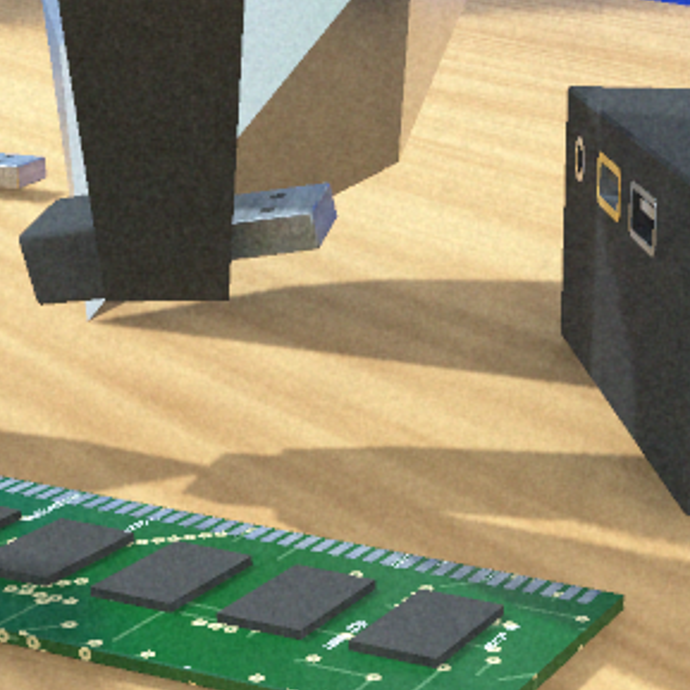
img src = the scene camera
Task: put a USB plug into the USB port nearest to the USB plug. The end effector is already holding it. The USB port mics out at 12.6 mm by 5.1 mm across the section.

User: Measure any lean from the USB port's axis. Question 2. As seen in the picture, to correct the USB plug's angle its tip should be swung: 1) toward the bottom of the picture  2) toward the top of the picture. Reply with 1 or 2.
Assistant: 1

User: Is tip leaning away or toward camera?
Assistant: toward
